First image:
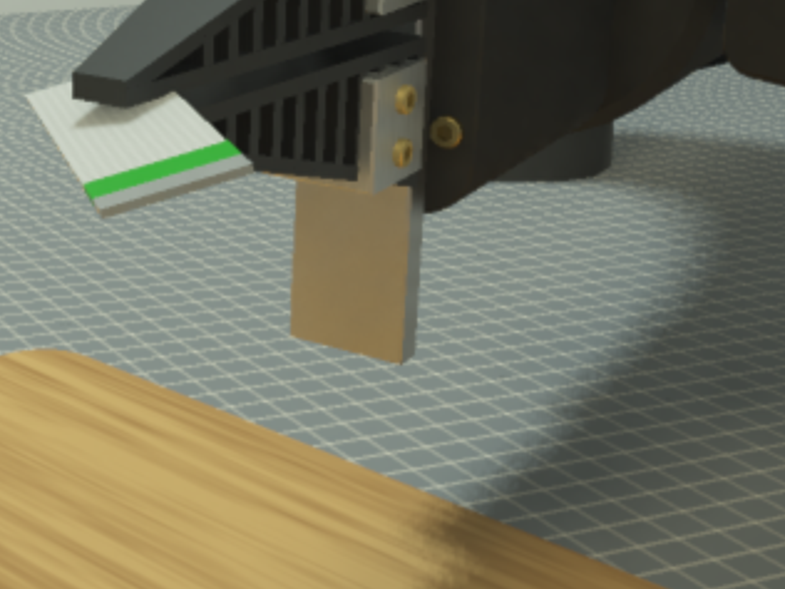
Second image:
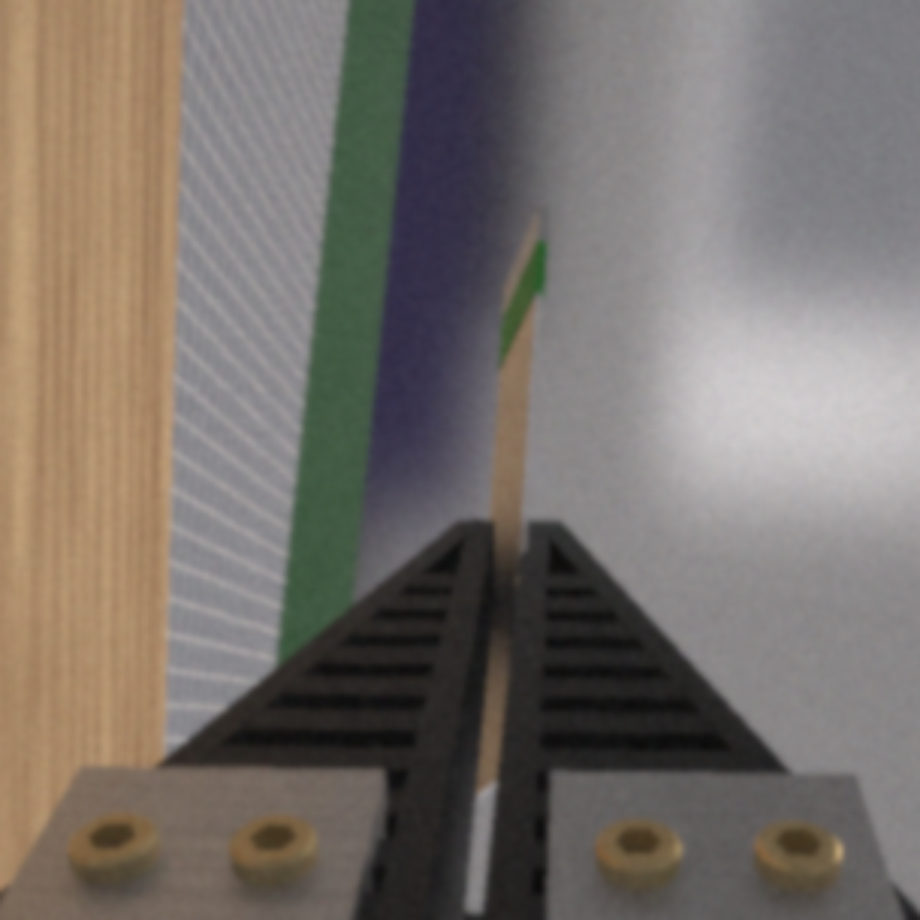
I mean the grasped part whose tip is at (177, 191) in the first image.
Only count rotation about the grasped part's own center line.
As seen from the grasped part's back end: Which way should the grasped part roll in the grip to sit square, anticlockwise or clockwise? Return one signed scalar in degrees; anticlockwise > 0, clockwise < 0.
14.5

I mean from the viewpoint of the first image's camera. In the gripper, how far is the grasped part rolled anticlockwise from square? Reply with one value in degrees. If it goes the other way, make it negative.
14.5

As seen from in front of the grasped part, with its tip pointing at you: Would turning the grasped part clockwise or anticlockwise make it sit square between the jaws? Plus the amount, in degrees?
Clockwise, 14.5°

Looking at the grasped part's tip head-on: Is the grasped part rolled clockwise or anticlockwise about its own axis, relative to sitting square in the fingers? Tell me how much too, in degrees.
Anticlockwise, 14.5°
